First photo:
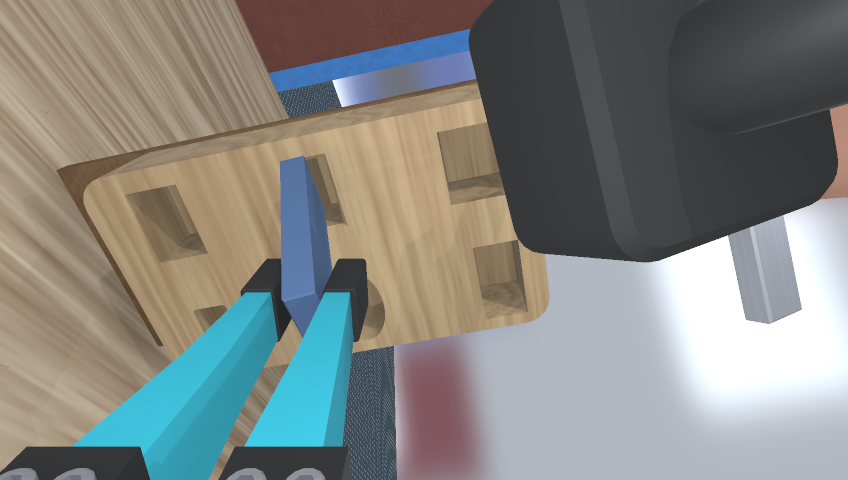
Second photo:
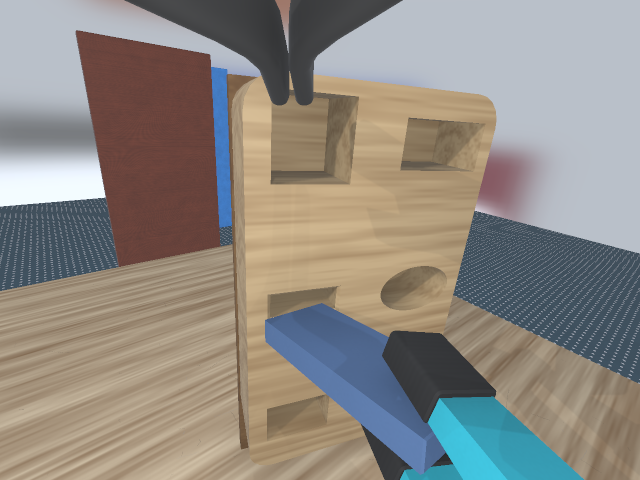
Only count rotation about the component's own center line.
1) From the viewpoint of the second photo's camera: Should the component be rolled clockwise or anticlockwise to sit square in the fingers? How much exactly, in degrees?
Clockwise, 7°

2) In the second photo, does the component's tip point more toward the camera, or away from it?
Away
